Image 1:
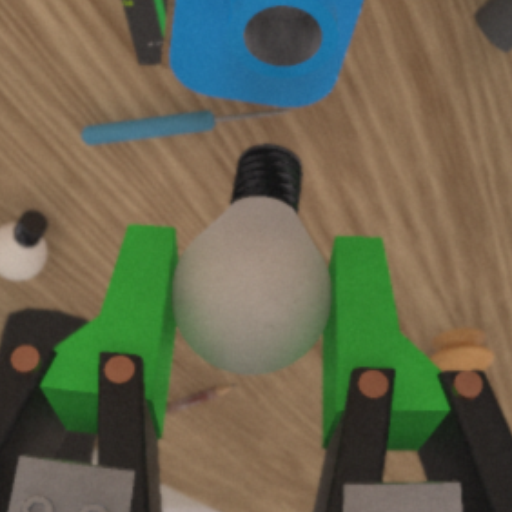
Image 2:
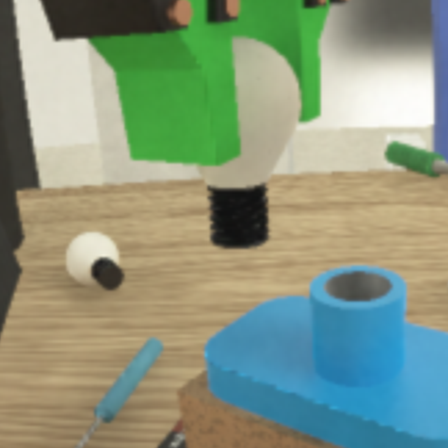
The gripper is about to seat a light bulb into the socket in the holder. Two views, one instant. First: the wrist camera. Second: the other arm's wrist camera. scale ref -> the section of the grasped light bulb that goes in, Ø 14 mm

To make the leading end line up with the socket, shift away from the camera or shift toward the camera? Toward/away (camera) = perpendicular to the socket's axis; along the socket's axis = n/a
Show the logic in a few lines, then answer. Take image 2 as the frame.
Image 2: leading end at (240, 240), socket at (357, 285)
Image 1: leading end at (270, 164), socket at (282, 37)
Let g be the gap along the axis, d the offset away from image 2's camera, and s the offset to the right in image 2
s ≈ -25.3 mm
In image 2 it looks 10.8 mm out along the axis: 0.9 g + 0.44 d + 0.04 s = 10.8
In image 1 it looks -2.1 mm across the axis (right is positive): -0.9 d - 0.43 s = -2.1
Solving: g = 6.1 mm, d = 14.4 mm
Answer: toward

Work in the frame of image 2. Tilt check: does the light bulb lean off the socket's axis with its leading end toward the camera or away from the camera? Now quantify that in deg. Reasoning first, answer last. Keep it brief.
Leading end at (240, 240)
10 mm back along its center line: (238, 198)
If it were straight, that would be at (236, 199)
The difference has a component of 1.0 px away from the camera
At about 1.45 px/mm, that's 1.0 / 1.45 = 0.7 mm
Its rear end leans asin(0.7 / 10) = 4° that way, so its leading end points toward the camera
Answer: 4° toward
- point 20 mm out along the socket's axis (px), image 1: (281, 114)
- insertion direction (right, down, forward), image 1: [0.08, -0.72, 0.68]
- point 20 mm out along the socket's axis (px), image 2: (356, 196)
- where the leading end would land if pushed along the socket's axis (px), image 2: (242, 265)
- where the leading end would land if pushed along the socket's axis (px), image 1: (271, 142)

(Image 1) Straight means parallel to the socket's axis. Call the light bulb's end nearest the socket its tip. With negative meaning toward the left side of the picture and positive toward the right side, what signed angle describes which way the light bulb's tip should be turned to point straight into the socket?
-4°

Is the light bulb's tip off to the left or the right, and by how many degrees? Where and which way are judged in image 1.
The right, 4°
